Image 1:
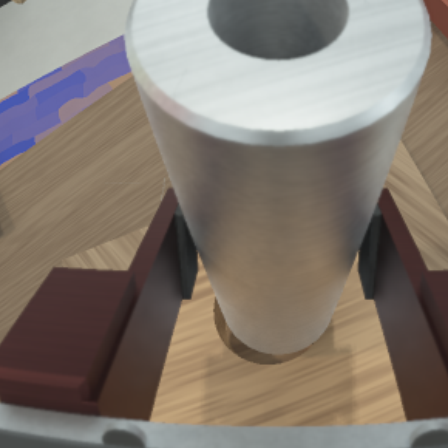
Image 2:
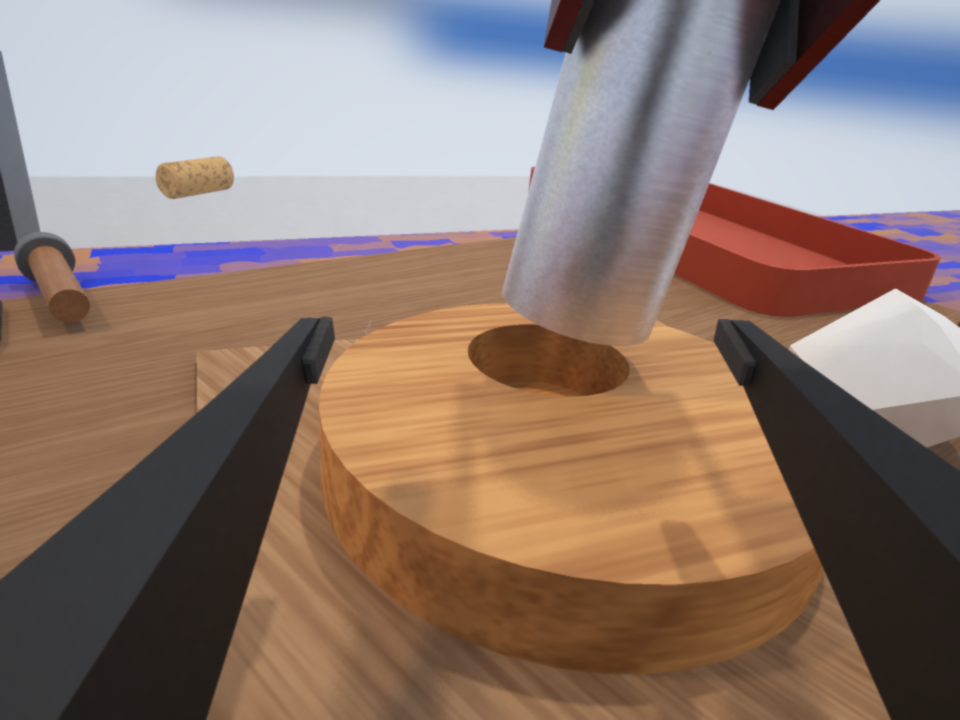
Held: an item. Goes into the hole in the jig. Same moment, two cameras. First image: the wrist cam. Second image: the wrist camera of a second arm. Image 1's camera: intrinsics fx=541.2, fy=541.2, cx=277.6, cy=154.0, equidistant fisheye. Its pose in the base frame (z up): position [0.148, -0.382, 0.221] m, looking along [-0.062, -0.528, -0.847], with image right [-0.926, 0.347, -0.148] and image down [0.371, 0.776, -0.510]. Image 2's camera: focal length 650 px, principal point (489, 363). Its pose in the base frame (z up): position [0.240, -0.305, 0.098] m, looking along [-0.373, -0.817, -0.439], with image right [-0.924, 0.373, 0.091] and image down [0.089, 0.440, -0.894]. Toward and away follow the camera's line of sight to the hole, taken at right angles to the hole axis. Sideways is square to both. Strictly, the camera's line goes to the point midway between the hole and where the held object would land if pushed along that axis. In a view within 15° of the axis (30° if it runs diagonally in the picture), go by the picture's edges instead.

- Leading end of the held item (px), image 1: (278, 299)
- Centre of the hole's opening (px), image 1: (269, 308)
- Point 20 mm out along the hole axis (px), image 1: (260, 293)
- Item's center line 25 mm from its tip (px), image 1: (278, 278)
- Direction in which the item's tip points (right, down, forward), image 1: [0.00, 0.51, 0.86]
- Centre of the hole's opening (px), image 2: (548, 356)
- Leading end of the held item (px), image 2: (576, 309)
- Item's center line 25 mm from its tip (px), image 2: (606, 215)
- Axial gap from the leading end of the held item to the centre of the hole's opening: 14.3 mm
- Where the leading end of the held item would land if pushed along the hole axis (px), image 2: (568, 359)
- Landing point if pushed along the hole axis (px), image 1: (283, 309)

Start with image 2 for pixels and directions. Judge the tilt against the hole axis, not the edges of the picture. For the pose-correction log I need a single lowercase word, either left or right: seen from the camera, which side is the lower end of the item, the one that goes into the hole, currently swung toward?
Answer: left

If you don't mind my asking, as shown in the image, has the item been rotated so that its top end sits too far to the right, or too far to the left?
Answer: Its top end sits 8.5° too far to the right.
